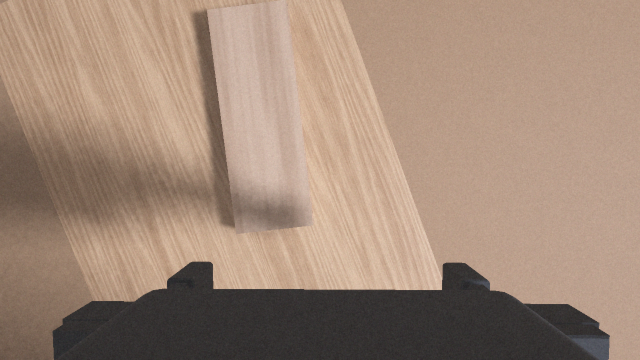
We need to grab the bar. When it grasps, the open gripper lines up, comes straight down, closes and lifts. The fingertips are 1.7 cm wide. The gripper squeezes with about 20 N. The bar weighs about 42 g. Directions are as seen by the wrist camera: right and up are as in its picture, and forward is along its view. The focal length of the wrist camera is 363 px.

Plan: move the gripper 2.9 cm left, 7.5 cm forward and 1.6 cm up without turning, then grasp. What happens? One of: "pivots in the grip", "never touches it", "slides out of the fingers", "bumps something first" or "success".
success

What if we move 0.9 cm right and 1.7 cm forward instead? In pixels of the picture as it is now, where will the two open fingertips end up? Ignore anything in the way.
[245, 274] and [449, 275]

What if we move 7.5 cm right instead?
[405, 286] and [635, 287]
